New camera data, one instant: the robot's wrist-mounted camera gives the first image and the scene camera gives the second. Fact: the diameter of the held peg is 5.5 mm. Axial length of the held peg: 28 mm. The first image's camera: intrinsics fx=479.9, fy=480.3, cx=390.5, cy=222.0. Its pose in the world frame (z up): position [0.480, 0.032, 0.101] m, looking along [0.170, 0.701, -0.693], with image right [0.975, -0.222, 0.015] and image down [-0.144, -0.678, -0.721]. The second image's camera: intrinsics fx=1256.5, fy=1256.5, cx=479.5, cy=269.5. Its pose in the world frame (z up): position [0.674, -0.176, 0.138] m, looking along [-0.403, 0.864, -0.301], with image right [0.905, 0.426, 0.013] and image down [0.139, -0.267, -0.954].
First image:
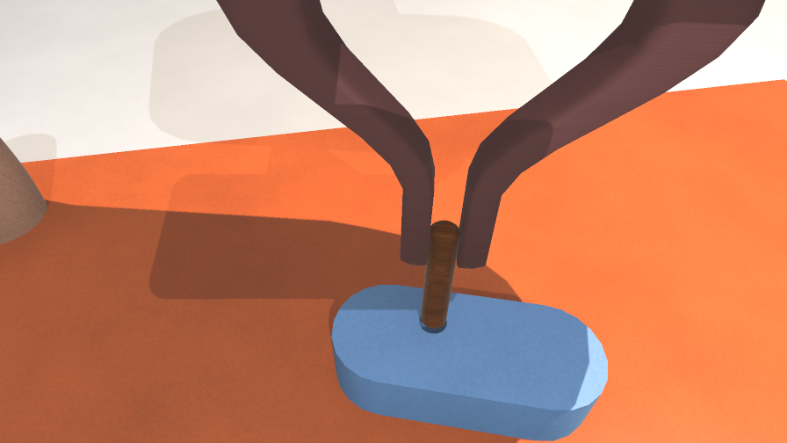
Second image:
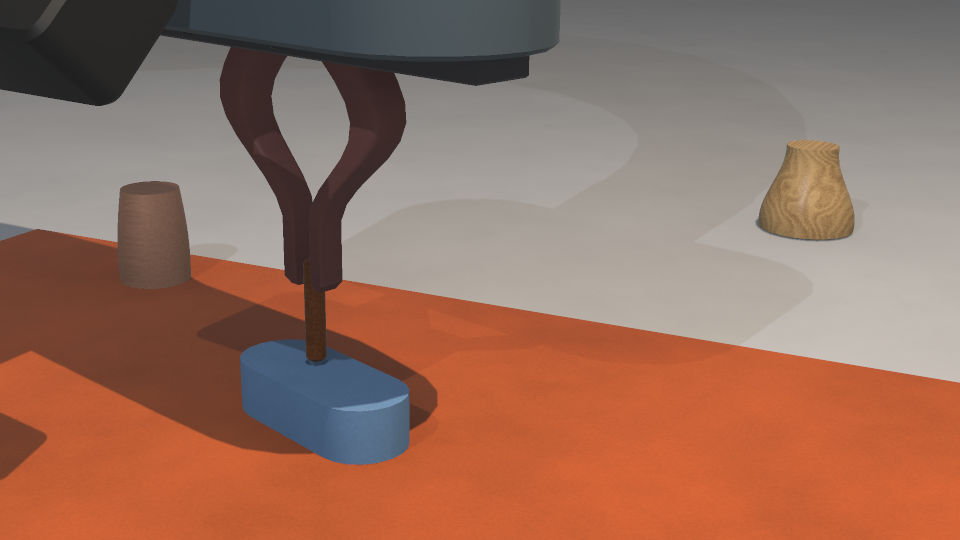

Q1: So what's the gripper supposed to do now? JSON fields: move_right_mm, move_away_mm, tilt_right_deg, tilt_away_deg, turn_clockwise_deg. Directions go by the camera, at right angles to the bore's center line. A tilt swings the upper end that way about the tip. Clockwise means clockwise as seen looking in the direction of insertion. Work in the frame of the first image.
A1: {"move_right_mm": 0.0, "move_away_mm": 0.0, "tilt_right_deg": 0, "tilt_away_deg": 0, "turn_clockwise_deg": 0}
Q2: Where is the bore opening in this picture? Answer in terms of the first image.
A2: x=433, y=321
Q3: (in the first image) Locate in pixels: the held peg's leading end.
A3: x=433, y=319
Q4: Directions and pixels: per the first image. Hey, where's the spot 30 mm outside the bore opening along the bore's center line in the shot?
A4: x=446, y=221
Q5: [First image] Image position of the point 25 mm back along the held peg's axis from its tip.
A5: x=443, y=238
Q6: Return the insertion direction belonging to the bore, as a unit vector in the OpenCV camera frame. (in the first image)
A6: [-0.01, 0.72, 0.69]
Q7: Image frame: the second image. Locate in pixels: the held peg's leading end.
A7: x=316, y=359
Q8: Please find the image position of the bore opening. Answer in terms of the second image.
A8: x=316, y=361
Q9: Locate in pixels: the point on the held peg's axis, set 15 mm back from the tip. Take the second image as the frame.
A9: x=315, y=305
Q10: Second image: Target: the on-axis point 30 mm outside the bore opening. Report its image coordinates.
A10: x=313, y=253
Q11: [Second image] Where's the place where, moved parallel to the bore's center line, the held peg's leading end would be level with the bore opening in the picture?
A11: x=316, y=361
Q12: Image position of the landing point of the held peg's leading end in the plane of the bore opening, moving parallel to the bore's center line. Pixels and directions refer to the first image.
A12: x=433, y=321
